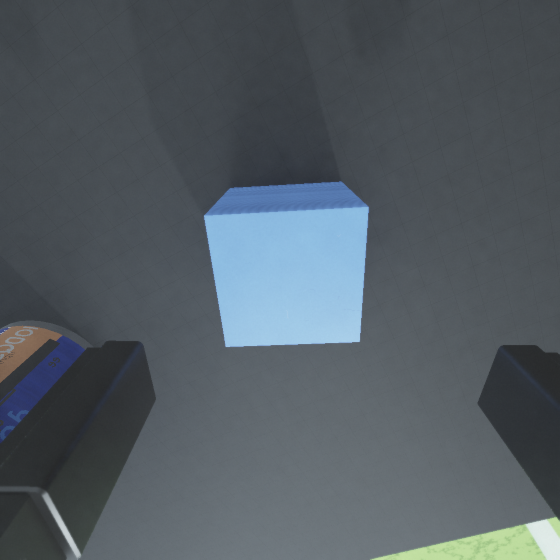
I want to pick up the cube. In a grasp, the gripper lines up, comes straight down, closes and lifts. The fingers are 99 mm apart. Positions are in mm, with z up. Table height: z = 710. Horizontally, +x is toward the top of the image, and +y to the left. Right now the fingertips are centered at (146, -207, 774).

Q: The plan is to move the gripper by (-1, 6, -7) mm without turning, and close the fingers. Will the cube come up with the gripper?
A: No.

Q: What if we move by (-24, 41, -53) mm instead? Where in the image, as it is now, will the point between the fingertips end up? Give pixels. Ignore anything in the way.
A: (218, 332)

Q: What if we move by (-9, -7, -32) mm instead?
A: (327, 333)

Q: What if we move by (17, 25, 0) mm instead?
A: (228, 324)

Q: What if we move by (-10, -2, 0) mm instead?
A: (323, 399)

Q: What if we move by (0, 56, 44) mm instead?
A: (12, 550)

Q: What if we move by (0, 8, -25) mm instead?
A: (289, 326)
